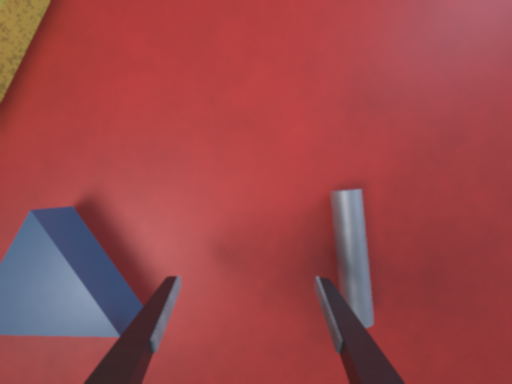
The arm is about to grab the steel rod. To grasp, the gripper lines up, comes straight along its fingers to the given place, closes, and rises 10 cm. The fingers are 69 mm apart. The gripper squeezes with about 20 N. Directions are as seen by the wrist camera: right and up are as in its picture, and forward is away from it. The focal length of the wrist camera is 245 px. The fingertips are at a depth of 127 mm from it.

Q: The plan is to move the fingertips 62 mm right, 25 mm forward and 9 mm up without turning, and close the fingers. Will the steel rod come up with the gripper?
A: Yes

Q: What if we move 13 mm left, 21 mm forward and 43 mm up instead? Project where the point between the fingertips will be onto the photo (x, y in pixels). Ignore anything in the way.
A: [227, 197]

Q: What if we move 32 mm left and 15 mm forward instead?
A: [194, 271]

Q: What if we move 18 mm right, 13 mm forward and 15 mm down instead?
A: [280, 298]

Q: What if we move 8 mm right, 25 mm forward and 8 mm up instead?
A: [262, 253]

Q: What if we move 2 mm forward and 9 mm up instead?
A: [248, 262]

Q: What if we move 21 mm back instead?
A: [246, 299]
